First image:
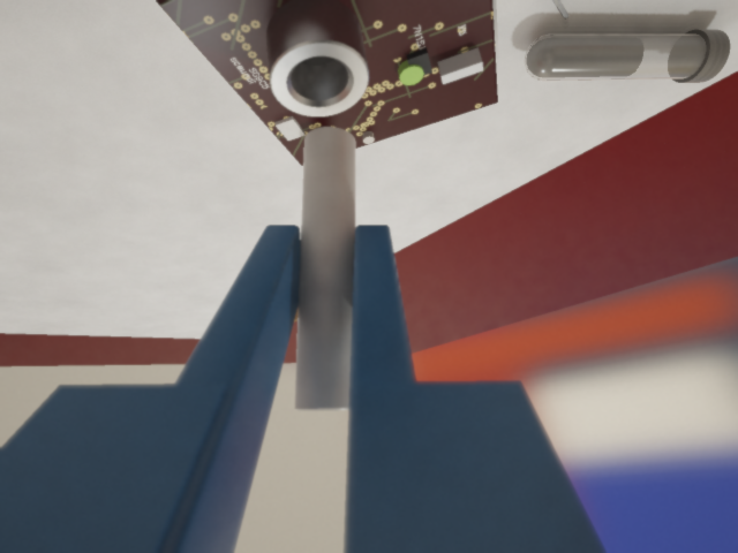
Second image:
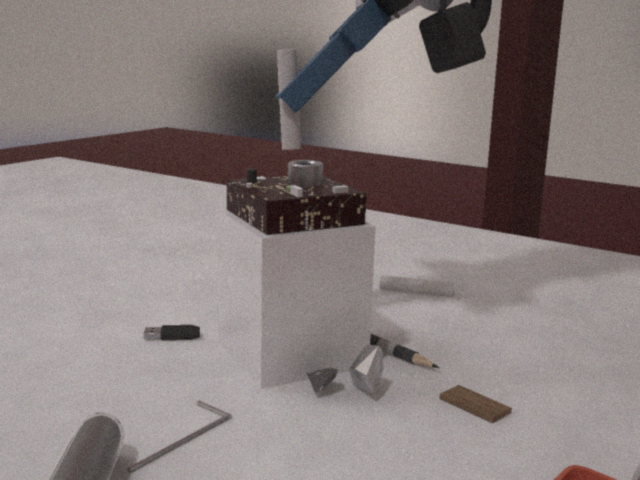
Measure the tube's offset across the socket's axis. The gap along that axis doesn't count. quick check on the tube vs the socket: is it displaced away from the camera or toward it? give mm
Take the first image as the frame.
away from the camera, 9.5 mm
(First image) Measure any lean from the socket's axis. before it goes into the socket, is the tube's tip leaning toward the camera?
yes
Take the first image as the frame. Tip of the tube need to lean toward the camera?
No
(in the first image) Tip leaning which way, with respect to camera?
Toward the camera.
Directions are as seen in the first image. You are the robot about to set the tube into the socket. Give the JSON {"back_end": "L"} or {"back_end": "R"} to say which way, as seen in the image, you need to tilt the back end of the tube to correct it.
{"back_end": "R"}
